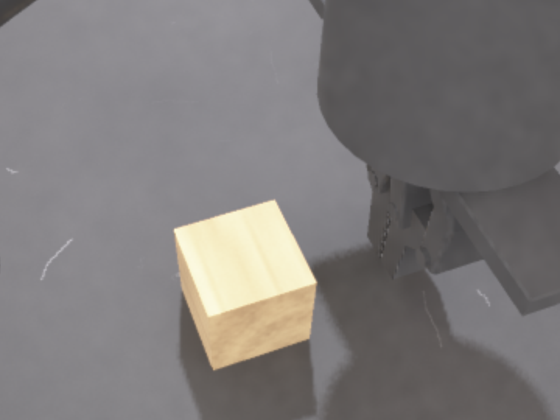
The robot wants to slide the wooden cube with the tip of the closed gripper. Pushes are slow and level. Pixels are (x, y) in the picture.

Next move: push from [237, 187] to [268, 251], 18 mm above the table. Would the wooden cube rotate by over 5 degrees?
Yes
